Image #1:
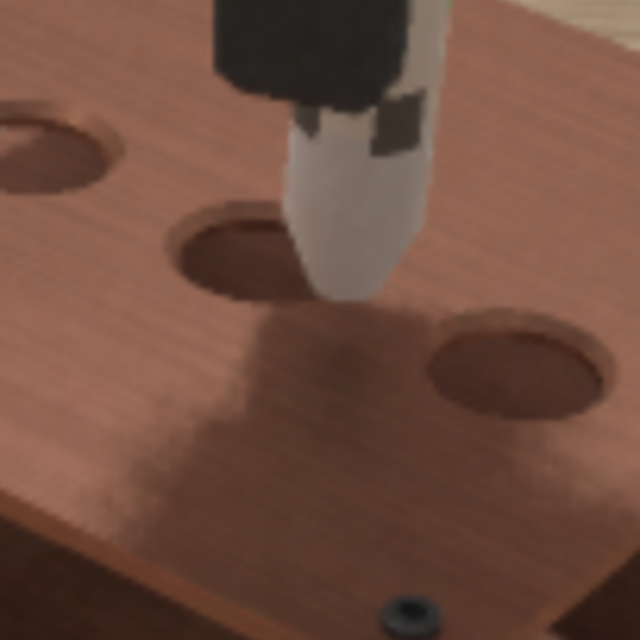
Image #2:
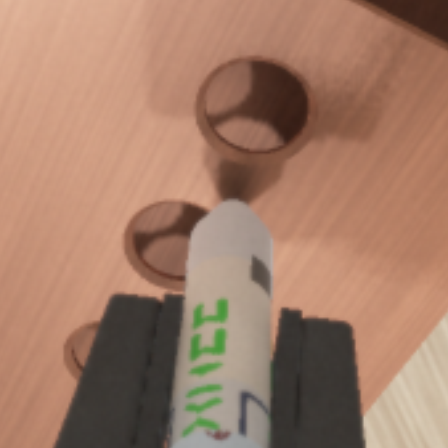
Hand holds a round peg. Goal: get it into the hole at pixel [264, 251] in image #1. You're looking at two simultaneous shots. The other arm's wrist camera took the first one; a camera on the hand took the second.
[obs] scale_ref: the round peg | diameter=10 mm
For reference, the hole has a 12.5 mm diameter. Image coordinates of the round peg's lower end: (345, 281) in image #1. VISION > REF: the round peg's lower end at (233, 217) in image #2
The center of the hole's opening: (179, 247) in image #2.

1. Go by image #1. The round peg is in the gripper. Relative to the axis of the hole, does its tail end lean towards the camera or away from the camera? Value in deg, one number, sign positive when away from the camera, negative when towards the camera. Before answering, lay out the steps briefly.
If it were straight, the round peg would be seen about 58° from end-on
It's seen about 56° from end-on
Its tail end leans 58 - 56 = 2° towards the camera, so its tip points away from the camera
So: -2

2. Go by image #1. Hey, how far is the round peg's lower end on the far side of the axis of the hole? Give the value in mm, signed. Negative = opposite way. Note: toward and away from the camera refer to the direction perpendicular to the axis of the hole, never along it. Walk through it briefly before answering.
Image #1: tip at (345, 281), hole at (264, 251)
Image #2: tip at (233, 217), hole at (179, 247)
Let g be the gap along the axis, d the offset away from image #1's camera, and s the offset to the right in image #1
s ≈ 6.1 mm
In image #1 it looks -1.7 mm out along the axis: 0.85 g + 0.52 d - 0.01 s = -1.7
In image #2 it looks 5.9 mm across the axis (right is positive): -0.95 d - 0.31 s = 5.9
Solving: g = 3.1 mm, d = -8.2 mm
So: -8.2
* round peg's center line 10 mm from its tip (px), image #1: (358, 164)
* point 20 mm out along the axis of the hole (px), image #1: (283, 10)
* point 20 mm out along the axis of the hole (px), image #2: (159, 347)
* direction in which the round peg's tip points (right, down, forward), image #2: [0.02, -0.63, 0.78]
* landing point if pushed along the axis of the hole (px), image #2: (235, 204)
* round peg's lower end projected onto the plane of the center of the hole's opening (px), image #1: (342, 317)

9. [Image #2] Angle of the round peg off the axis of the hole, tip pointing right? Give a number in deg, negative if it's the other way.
-2

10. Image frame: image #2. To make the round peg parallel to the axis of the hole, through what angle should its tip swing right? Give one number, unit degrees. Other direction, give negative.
2

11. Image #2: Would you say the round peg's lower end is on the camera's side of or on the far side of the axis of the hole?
camera's side

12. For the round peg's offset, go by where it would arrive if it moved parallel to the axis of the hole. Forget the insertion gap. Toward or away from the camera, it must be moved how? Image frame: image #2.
Away from the camera
